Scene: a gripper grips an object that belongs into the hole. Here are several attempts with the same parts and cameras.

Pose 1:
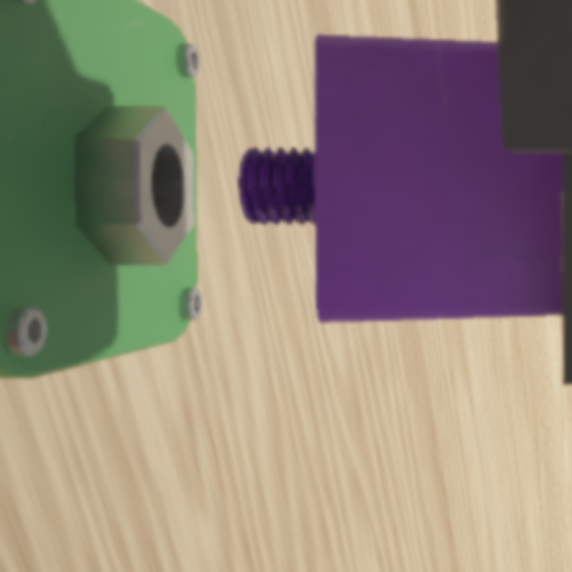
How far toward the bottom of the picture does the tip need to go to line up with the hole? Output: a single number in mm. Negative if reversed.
0.0

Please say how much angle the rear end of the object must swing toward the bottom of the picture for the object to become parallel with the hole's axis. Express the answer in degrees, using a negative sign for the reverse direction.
0

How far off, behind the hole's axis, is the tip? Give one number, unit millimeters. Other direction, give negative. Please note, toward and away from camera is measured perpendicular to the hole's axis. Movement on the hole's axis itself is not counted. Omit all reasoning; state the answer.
0.0

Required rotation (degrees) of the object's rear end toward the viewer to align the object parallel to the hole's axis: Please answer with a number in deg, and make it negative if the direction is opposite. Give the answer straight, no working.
0

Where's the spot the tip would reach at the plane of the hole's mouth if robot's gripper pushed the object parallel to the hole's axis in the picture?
(168, 186)

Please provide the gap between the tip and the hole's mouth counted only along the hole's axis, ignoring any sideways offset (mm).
10.1 mm

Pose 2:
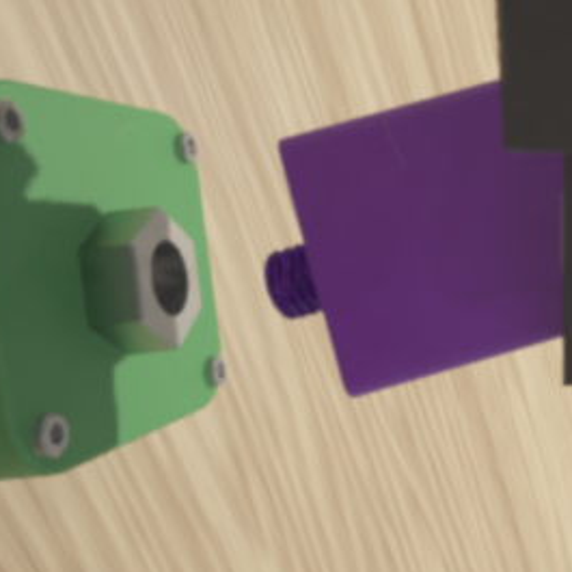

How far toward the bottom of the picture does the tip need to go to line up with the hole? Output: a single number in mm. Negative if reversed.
-2.7

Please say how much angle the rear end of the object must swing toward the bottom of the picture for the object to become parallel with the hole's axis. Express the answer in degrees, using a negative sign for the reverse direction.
+9

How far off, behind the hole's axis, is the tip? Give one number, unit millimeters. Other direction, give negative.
-0.3

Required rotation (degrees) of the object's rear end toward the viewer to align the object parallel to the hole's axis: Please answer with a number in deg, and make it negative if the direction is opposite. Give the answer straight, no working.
-7

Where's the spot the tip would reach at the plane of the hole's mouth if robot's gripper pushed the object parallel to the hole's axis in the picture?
(171, 298)

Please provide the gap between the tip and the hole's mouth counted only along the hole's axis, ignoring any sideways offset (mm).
15.4 mm

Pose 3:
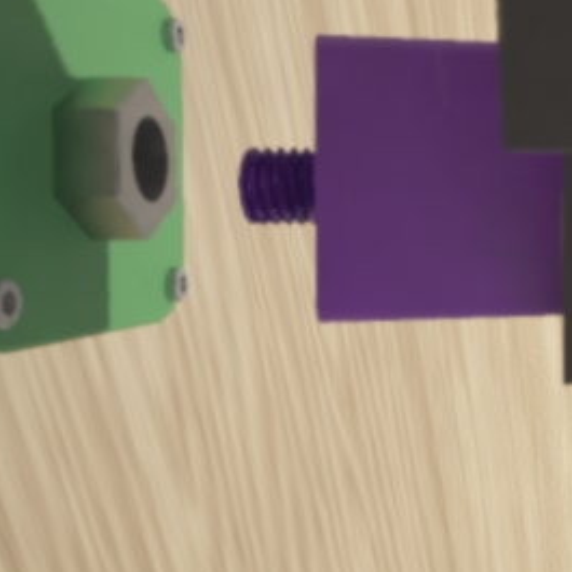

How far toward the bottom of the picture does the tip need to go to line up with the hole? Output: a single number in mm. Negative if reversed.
-3.3

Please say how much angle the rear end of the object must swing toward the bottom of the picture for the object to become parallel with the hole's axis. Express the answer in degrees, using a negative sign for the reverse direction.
0

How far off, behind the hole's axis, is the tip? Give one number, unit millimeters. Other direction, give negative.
+2.8

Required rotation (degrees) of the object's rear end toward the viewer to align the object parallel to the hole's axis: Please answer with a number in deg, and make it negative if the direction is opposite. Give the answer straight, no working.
0

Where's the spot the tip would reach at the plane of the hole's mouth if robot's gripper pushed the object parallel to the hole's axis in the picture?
(161, 185)

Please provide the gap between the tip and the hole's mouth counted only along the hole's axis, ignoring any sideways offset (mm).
11.0 mm

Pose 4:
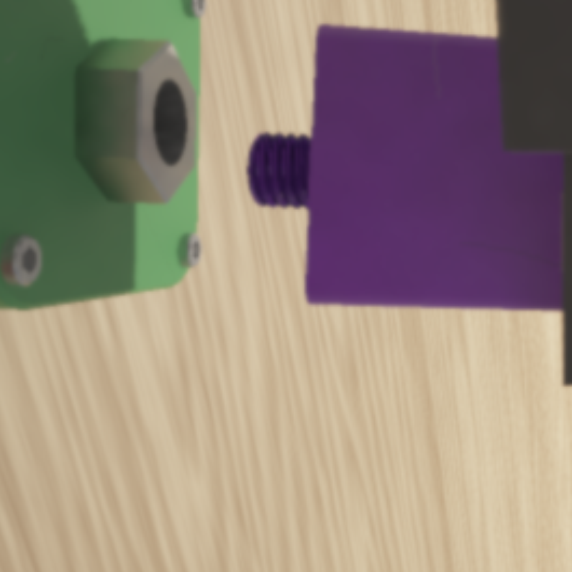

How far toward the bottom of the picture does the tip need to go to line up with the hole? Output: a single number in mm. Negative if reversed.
-5.4

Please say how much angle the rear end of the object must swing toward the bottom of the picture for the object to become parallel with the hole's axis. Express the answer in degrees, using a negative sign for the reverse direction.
-1

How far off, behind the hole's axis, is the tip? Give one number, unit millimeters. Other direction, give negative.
+6.6

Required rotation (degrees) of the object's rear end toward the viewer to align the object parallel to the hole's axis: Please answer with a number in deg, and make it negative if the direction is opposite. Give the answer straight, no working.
-5

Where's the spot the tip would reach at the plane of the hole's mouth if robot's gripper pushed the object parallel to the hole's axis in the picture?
(191, 167)

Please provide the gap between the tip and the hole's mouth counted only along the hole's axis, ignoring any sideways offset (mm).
8.9 mm

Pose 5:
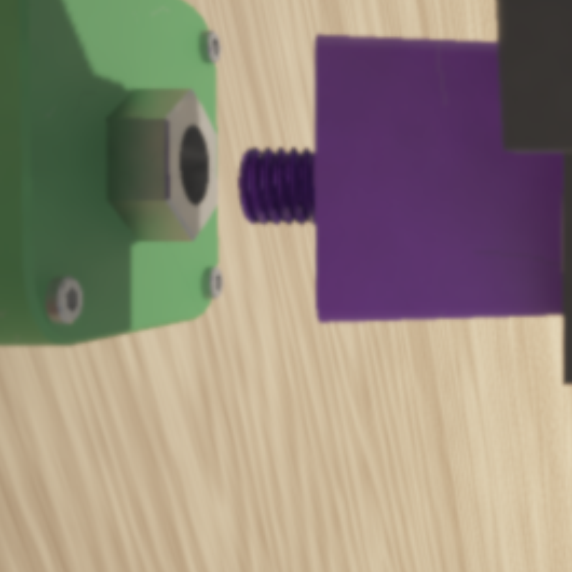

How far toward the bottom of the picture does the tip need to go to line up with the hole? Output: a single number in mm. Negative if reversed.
-2.7

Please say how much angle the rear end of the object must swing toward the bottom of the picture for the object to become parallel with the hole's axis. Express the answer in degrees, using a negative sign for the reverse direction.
0

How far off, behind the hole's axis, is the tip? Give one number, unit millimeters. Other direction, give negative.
-4.9

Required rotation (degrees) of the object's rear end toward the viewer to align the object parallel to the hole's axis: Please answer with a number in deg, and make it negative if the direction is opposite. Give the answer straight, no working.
0

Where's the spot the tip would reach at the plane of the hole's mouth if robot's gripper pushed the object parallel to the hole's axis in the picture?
(181, 186)

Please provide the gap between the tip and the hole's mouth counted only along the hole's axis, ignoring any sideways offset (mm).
8.5 mm

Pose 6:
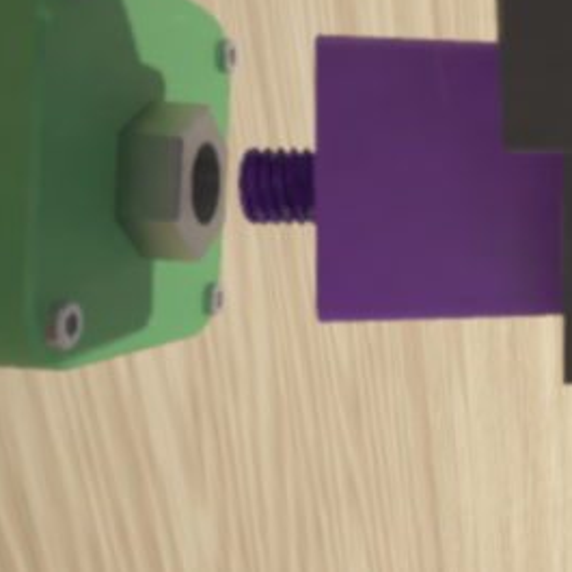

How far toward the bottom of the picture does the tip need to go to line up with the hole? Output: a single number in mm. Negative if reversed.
0.0

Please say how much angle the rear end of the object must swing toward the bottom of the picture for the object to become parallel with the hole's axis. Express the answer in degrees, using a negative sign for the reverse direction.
+4

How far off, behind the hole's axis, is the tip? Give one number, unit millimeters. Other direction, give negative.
+0.1

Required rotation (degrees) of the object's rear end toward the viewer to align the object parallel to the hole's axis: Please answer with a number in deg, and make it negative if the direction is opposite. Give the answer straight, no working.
-1

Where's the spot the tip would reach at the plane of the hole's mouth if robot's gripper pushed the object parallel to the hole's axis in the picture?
(206, 183)

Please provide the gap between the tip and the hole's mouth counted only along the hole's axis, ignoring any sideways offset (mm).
5.4 mm

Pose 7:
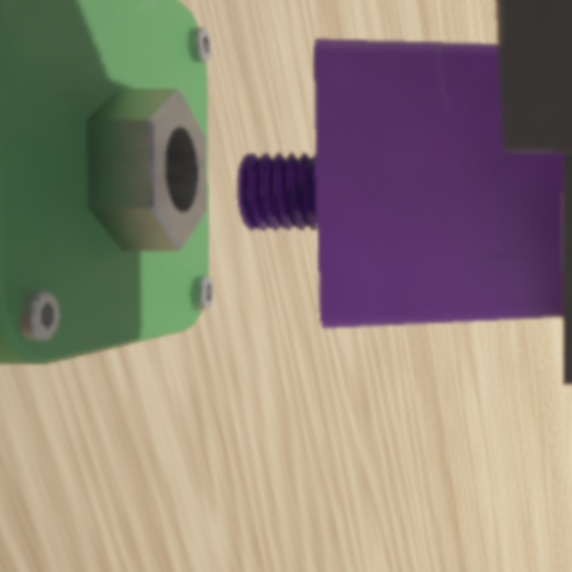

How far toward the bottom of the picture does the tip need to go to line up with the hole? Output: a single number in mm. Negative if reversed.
-2.7

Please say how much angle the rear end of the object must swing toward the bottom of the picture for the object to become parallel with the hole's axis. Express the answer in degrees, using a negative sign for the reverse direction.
+1

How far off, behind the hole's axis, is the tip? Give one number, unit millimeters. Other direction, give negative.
+1.6

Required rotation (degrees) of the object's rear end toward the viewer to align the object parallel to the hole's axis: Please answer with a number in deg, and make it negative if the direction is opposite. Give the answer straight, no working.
+1

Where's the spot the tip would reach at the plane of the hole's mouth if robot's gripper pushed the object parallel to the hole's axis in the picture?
(188, 192)

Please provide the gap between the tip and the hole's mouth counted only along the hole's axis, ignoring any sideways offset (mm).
7.4 mm

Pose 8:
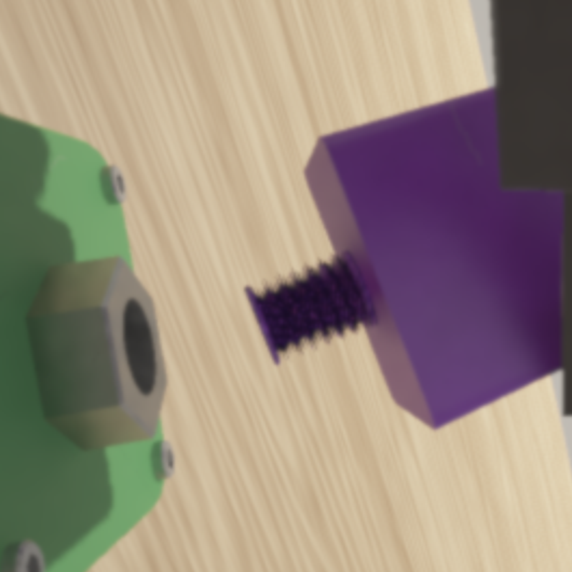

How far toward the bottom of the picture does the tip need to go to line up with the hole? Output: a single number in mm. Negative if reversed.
0.0

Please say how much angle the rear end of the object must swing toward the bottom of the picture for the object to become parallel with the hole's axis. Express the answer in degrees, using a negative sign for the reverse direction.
+12

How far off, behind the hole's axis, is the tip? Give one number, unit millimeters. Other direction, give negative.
+2.8

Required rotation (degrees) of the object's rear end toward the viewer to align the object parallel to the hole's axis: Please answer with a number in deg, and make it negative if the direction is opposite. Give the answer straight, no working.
+10

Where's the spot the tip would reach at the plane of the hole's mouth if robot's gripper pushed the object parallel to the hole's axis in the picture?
(147, 345)

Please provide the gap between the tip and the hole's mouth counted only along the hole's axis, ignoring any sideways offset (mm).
11.9 mm
